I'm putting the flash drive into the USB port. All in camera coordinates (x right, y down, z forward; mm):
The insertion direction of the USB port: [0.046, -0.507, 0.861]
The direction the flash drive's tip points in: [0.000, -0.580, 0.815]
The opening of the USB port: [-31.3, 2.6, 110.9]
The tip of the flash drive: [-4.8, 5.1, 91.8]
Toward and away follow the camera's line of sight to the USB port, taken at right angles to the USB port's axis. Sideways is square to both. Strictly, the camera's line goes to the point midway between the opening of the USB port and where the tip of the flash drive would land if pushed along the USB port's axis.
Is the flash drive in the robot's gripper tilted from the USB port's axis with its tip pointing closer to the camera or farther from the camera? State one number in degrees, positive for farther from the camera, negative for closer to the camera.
-3.6
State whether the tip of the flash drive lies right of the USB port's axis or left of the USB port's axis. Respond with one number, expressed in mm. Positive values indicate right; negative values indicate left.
+22
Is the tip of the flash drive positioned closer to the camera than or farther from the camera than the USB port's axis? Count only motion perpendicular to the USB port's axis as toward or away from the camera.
Closer
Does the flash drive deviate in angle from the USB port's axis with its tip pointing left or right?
Left
